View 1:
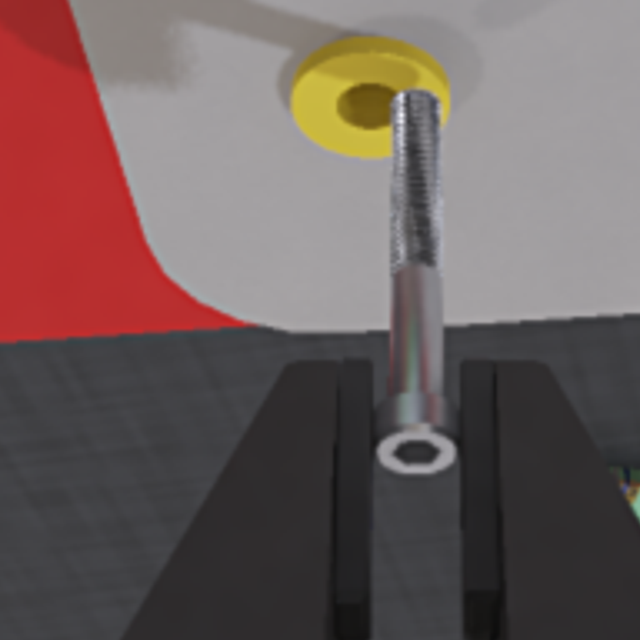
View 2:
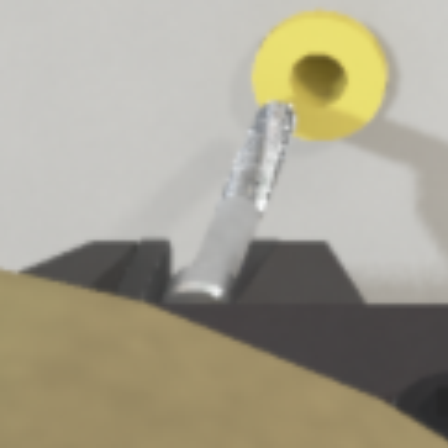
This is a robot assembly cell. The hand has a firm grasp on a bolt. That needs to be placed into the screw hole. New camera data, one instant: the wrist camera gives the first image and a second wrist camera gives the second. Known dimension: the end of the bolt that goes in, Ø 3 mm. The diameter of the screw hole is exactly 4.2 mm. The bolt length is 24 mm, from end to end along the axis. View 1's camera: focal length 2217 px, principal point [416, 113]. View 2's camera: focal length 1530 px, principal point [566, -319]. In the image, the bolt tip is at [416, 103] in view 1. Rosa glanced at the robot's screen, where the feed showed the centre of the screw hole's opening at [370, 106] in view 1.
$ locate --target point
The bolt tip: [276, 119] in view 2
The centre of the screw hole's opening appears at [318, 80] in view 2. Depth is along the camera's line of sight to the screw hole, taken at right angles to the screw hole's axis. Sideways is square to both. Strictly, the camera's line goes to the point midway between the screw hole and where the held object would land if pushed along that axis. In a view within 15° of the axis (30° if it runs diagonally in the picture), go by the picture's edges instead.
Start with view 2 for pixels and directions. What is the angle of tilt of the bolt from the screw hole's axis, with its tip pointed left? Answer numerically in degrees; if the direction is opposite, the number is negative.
0

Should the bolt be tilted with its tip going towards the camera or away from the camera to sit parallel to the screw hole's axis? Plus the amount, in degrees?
0 degrees

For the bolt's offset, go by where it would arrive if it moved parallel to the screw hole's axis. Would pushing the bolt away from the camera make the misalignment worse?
Yes

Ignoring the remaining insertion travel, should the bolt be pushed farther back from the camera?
No.

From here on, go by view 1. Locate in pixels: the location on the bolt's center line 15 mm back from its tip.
[416, 309]

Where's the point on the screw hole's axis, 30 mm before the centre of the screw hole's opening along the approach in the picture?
[361, 544]

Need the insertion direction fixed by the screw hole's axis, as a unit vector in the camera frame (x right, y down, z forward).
[0.00, -0.75, 0.67]

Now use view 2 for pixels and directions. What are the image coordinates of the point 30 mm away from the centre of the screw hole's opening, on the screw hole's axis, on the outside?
[228, 334]

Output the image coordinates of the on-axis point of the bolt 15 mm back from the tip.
[231, 233]

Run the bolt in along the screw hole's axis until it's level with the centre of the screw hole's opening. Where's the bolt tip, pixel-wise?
[281, 107]

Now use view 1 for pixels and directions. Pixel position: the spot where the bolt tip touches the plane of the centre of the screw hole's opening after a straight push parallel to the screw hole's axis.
[416, 82]

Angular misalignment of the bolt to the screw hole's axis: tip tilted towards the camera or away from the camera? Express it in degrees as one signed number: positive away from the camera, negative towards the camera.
0
